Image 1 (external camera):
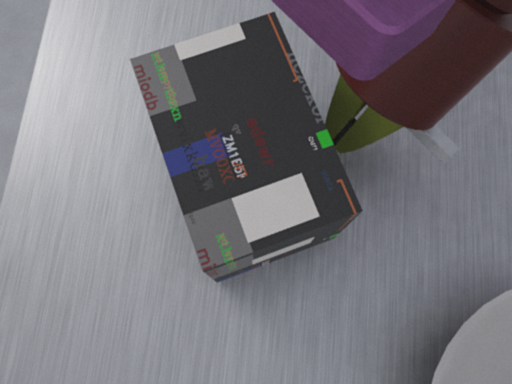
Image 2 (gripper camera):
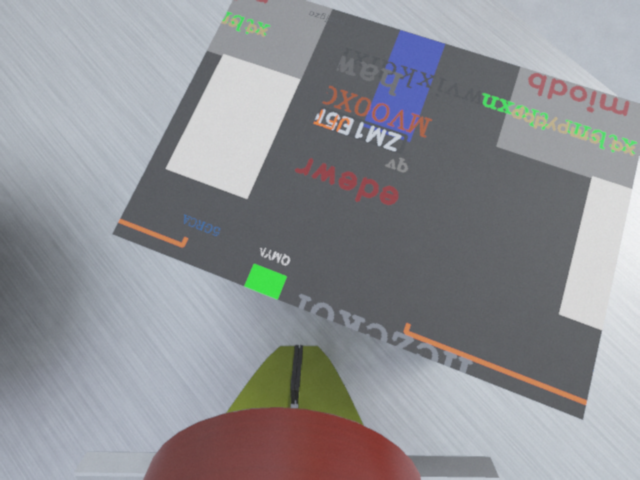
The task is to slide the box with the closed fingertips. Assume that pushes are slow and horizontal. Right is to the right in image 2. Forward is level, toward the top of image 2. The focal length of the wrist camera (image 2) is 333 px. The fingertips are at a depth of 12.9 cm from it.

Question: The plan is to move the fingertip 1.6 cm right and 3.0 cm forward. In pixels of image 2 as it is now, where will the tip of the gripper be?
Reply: (339, 273)

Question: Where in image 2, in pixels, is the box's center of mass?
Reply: (367, 214)

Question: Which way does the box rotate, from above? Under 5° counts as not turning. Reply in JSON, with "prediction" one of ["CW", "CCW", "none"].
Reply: {"prediction": "none"}
